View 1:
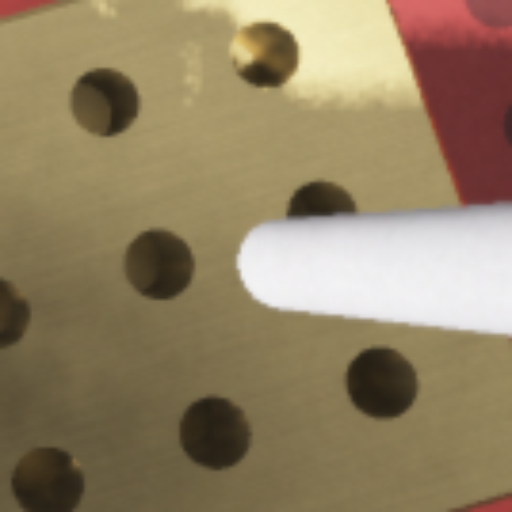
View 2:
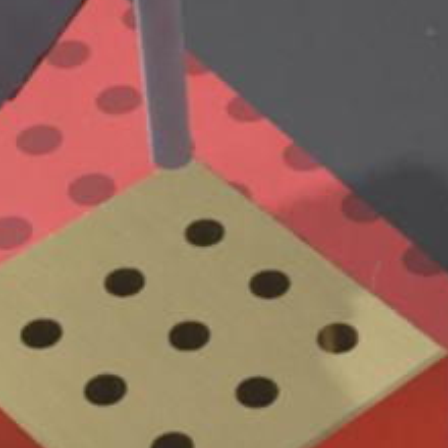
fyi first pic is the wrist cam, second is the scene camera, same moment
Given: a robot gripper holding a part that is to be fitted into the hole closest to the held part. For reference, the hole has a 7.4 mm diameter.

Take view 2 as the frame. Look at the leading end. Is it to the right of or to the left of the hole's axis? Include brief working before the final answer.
Leading end at [171, 155], hole at [189, 335]
Gap along the axis ≈ 41.1 mm
Pushed straight in, it lands at [194, 334]
Its miss has a component of 5.1 px right
Scale that way ≈ 5.86 px/mm
Offset = 5.1 / 5.86 = 0.9 mm
Final answer: right
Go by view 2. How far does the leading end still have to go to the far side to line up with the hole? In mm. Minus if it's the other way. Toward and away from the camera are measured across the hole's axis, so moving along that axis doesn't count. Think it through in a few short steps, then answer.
View 2: leading end at [171, 155], hole at [189, 335]
View 1: leading end at [283, 263], hole at [159, 264]
Let g be the gap along the axis, d the offset away from view 2's camera, and s the offset to the right in view 2
s ≈ 0.9 mm
In view 2 it looks 28.8 mm out along the axis: 0.7 g + 0.72 d = 28.8
In view 1 it looks 9.0 mm out along the axis: 0.22 g - 0.95 d + 0.2 s = 9.0
Solving: g = 40.9 mm, d = 0.2 mm
Final answer: -0.2
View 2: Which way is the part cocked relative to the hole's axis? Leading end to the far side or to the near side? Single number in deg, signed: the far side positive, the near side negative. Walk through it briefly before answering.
If it were straight, the part would be seen about 49° from end-on
It's seen about 47° from end-on
Its tail end leans 49 - 47 = 2° to the near side, so its leading end points to the far side
Final answer: +2
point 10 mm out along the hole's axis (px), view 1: [182, 266]
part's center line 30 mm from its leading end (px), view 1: [485, 268]
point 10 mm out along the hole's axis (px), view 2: [184, 294]
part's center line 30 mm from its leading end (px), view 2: [158, 9]
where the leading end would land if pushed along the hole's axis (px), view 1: [158, 255]
